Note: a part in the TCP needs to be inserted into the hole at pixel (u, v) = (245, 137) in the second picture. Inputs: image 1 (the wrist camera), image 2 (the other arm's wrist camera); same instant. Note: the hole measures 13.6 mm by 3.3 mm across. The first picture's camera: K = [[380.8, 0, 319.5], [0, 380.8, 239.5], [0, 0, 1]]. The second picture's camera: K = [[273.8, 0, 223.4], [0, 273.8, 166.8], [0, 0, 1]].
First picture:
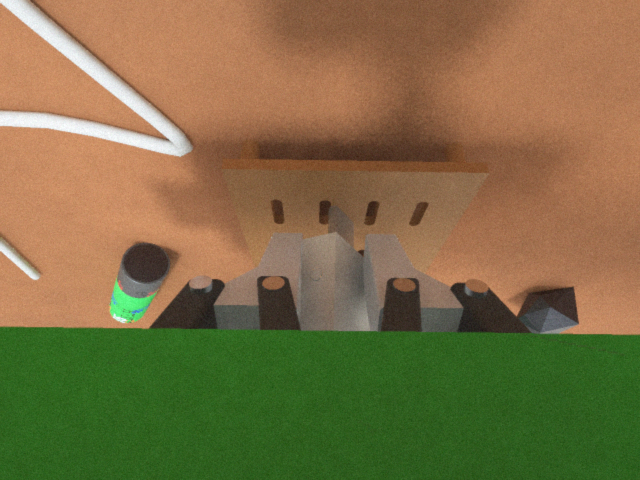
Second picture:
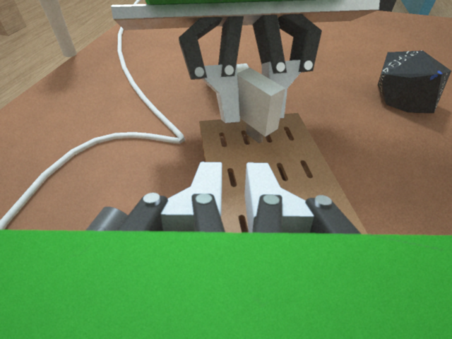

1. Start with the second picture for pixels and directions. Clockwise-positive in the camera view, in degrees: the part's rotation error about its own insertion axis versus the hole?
-30°

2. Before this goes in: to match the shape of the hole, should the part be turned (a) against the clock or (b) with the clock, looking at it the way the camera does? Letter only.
b

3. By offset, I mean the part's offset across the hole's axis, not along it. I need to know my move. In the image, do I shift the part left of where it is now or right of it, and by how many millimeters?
Left of it, 5 mm

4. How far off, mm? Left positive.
-5 mm

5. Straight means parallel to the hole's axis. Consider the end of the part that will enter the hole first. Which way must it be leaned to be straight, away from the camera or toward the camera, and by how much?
Toward the camera, 2°

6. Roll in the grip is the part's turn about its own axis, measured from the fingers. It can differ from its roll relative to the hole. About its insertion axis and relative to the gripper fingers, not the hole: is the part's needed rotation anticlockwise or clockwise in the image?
clockwise

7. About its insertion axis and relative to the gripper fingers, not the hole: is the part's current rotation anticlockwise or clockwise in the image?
anticlockwise
